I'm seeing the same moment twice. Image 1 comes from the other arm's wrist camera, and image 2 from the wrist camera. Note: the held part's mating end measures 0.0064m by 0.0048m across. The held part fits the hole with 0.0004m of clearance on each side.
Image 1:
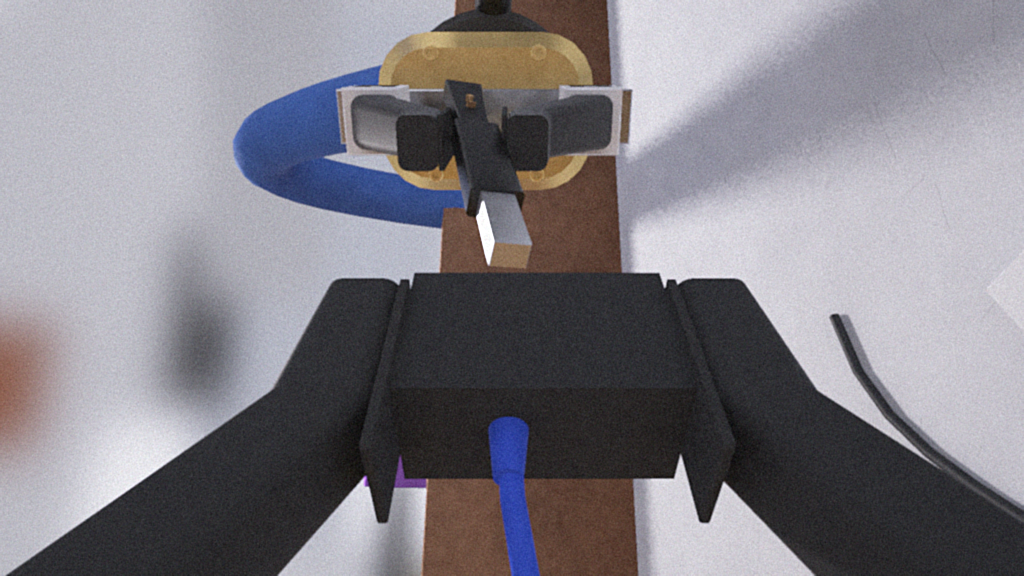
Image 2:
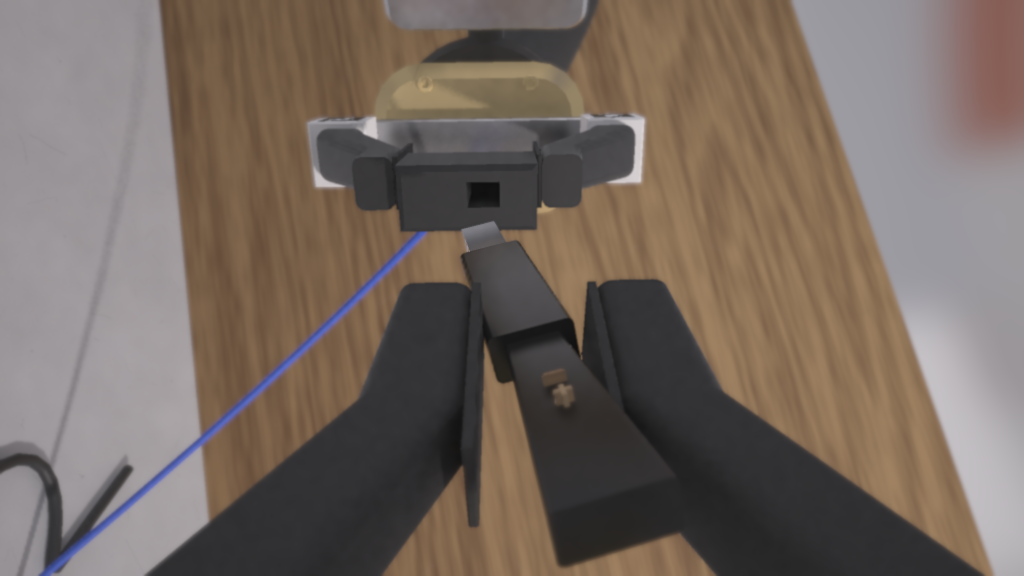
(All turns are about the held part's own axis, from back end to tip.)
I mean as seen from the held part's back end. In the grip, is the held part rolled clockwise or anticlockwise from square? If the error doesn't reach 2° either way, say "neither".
anticlockwise
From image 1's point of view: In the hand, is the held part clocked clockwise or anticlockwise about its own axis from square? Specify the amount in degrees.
clockwise, 11°
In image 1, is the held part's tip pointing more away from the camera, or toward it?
toward
